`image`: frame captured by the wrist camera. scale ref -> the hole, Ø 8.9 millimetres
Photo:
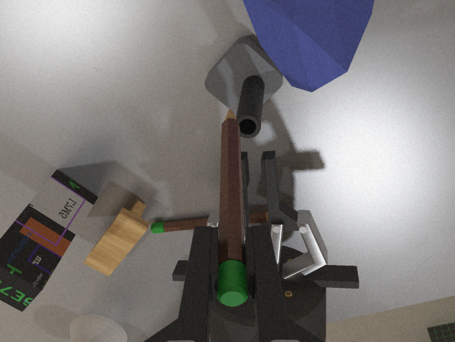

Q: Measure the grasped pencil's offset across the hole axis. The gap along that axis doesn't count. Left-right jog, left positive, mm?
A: -10.0 mm
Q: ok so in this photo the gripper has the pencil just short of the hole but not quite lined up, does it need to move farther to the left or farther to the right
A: farther to the right
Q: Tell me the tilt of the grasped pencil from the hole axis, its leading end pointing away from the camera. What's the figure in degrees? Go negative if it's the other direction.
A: -1
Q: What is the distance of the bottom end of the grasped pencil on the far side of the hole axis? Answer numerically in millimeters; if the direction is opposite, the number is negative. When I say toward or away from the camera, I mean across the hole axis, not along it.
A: -11.6
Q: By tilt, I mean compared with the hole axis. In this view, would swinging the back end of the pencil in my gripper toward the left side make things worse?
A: No
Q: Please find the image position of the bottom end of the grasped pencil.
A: (230, 107)
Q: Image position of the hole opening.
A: (247, 126)
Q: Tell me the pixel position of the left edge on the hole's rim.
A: (238, 125)
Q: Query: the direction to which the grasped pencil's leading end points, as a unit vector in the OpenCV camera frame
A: [0.00, -0.58, 0.81]
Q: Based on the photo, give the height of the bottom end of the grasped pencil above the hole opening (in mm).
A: 6.2 mm
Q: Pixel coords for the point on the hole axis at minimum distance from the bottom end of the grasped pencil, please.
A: (246, 132)
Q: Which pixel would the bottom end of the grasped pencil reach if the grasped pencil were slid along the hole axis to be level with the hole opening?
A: (231, 102)
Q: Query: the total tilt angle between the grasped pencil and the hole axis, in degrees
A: 7°
